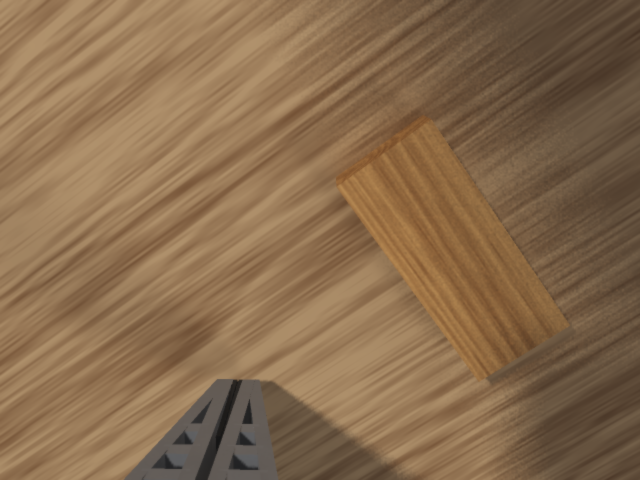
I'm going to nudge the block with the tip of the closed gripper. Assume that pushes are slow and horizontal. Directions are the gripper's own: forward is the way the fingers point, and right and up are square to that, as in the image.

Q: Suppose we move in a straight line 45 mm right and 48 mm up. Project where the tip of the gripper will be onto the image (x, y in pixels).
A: [423, 211]

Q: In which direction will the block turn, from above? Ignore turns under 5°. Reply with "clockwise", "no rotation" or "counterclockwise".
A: clockwise
